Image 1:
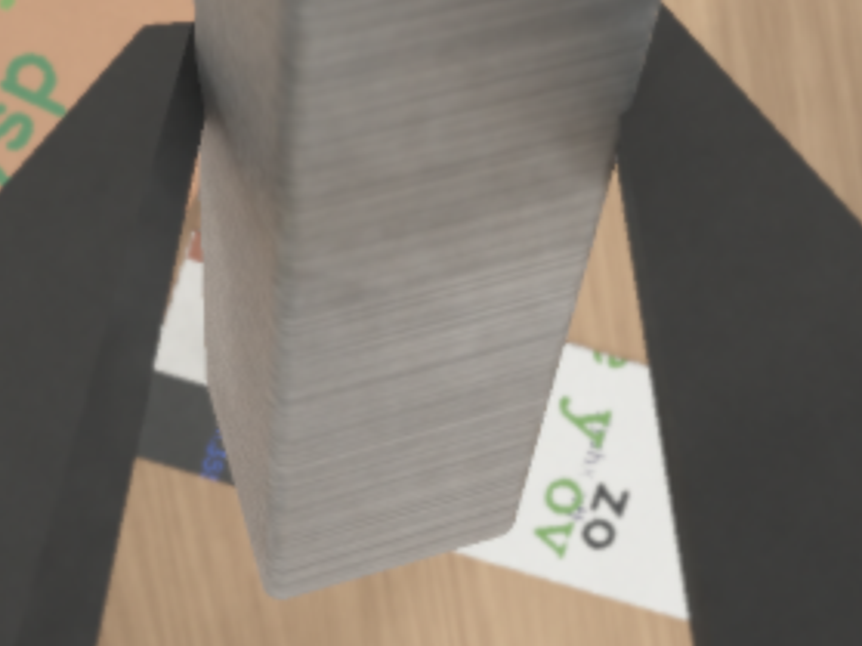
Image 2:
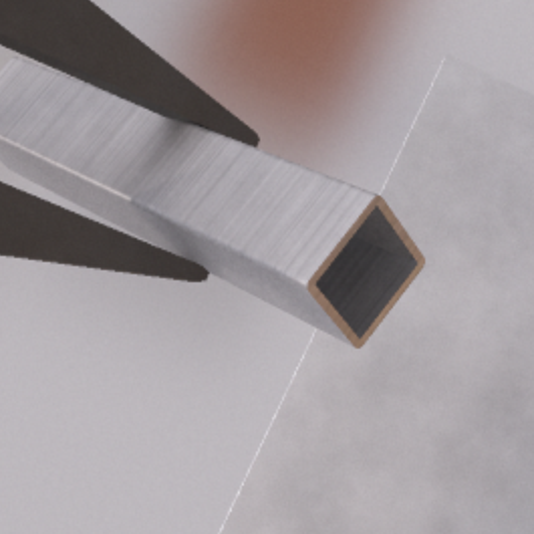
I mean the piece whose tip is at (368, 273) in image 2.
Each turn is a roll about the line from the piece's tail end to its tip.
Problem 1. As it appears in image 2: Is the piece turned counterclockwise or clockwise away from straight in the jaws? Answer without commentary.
clockwise
